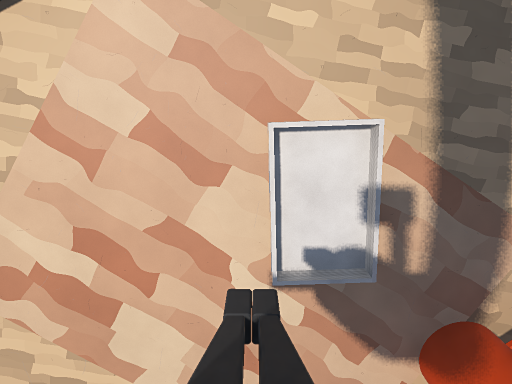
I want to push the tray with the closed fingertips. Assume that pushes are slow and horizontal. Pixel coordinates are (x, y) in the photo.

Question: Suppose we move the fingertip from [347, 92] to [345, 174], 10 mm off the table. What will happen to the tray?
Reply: It slides, and turns clockwise by about 10° (seen from above).
